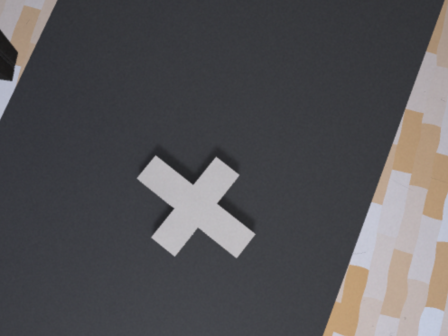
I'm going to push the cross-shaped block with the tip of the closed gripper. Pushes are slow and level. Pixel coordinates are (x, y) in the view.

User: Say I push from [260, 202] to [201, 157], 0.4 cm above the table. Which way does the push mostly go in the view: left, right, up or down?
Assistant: left

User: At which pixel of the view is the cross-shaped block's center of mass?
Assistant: [195, 206]

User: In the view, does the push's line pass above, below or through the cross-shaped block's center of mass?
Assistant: Above it

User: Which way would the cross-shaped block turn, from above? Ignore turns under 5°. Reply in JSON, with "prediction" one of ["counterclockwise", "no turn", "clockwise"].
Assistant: {"prediction": "counterclockwise"}
